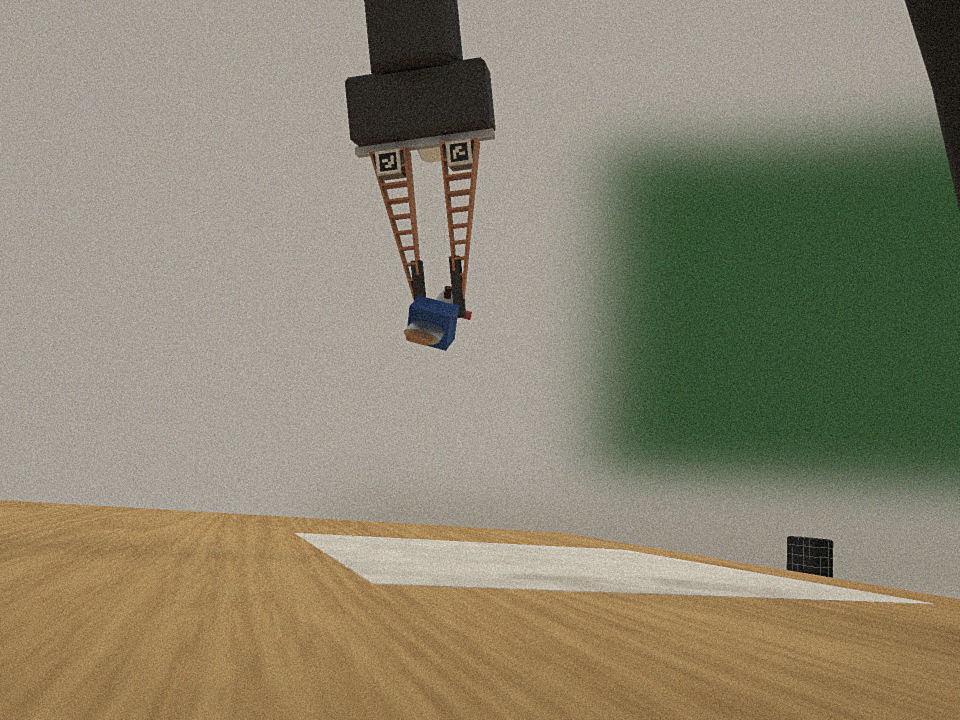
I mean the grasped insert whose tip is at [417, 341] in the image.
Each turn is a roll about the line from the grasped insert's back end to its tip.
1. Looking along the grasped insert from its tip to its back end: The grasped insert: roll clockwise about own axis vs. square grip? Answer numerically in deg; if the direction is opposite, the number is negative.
17
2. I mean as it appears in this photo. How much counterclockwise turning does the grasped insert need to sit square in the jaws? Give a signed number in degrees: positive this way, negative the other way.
17
